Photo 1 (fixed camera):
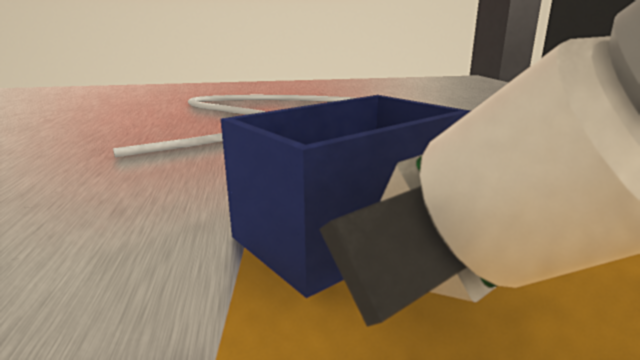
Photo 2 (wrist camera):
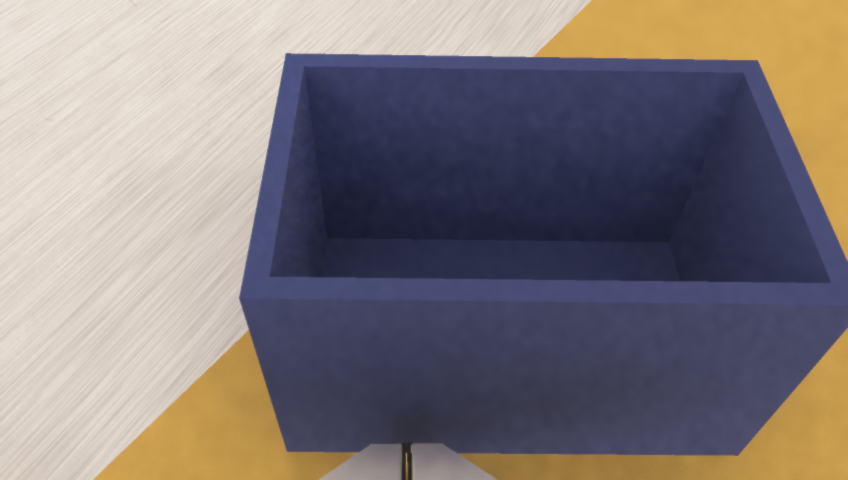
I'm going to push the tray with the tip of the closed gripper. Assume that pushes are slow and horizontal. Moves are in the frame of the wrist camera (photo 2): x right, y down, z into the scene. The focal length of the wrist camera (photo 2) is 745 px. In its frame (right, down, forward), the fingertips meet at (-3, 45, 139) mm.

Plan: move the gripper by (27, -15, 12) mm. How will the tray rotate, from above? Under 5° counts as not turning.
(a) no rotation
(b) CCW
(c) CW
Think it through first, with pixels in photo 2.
The push goes from (406, 479) to (541, 388).
In photo 2, it goes mostly right.
The center of mass is at (515, 272). Projected to the push's height, it's at (509, 304).
The push's line passes below the center of mass.
Pushing right, below the center of mass, turns it counterclockwise.
Answer: b

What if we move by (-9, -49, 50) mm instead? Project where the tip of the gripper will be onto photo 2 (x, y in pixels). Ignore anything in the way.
(374, 222)
